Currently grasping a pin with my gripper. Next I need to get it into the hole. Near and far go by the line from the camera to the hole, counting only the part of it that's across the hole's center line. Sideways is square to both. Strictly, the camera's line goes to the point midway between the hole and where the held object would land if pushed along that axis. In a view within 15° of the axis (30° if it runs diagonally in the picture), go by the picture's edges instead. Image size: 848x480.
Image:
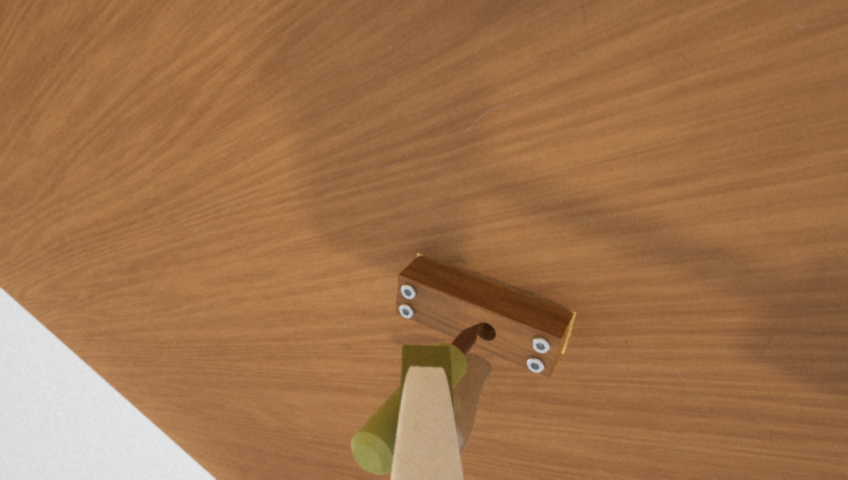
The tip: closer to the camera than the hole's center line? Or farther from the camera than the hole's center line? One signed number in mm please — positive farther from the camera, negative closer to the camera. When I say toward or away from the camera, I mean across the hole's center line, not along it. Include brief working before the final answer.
Tip at (478,324), hole at (485,331)
Gap along the axis ≈ 9.4 mm
Pushed straight in, it lands at (489,309)
Its miss has a component of 19.9 px closer to the camera
Scale that way ≈ 2.2 px/mm
Offset = 19.9 / 2.2 = 9.0 mm
Answer: -9.0
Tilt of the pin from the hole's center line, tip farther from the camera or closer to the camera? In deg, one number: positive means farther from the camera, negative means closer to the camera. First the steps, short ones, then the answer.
Tip at (478,324)
50 mm back along its center line: (402,416)
If it were straight, that would be at (402,431)
The difference has a component of 10.8 px closer to the camera
At about 2.39 px/mm, that's 10.8 / 2.39 = 4.5 mm
Its back end leans asin(4.5 / 50) = 5° that way, so its tip points farther from the camera
Answer: +5
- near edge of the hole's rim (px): (490,324)
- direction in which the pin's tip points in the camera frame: [0.46, -0.34, 0.82]
